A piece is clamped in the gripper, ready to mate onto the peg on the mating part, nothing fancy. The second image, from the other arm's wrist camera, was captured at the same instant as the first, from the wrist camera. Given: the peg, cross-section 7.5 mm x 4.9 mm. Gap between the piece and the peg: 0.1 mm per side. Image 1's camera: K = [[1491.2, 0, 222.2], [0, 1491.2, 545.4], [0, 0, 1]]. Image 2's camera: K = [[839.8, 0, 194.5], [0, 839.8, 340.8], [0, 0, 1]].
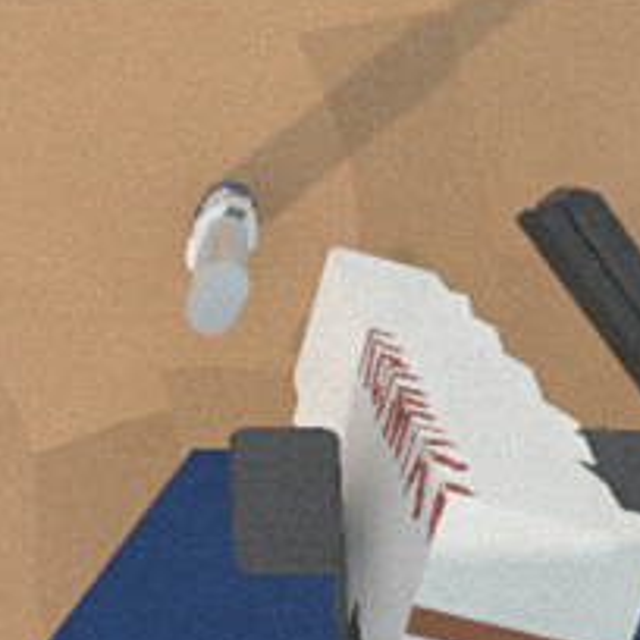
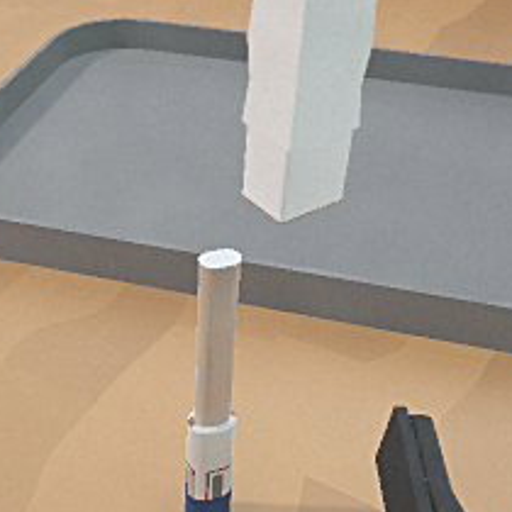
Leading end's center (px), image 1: (364, 327)
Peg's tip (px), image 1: (217, 298)
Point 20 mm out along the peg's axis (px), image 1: (214, 337)
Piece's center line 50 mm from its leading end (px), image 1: (446, 505)
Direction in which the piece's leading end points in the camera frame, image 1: [0.00, -0.34, 0.94]
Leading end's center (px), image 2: (291, 198)
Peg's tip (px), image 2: (220, 258)
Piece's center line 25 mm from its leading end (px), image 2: (310, 38)
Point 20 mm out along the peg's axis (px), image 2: (225, 154)
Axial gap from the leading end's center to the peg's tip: 17.2 mm
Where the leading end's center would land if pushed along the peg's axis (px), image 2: (281, 288)
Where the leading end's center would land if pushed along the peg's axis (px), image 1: (350, 295)
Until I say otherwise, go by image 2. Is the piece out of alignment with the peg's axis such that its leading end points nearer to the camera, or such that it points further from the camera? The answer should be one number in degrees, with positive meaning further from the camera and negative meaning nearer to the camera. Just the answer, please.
1.2
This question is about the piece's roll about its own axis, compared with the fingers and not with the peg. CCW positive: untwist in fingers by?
+14.4°
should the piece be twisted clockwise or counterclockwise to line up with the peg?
clockwise
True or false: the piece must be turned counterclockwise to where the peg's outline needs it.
False
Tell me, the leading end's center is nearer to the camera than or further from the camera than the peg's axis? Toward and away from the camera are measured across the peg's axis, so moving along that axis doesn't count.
Nearer
